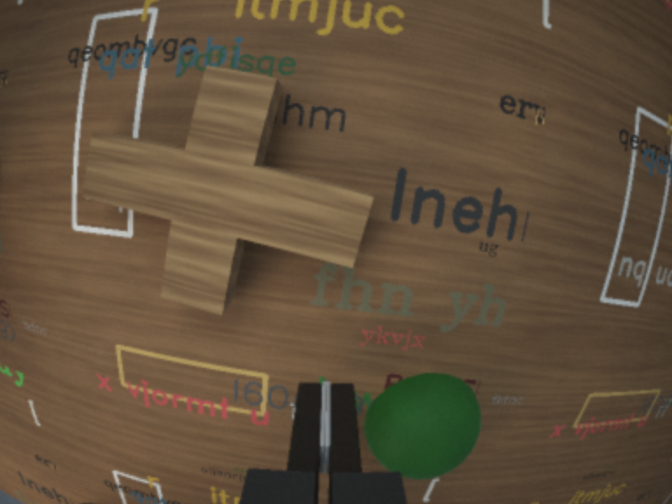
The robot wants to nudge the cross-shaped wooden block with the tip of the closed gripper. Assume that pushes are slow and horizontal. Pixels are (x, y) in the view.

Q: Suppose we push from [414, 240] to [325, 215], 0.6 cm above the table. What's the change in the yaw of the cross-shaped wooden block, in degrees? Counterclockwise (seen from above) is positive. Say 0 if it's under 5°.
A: 0
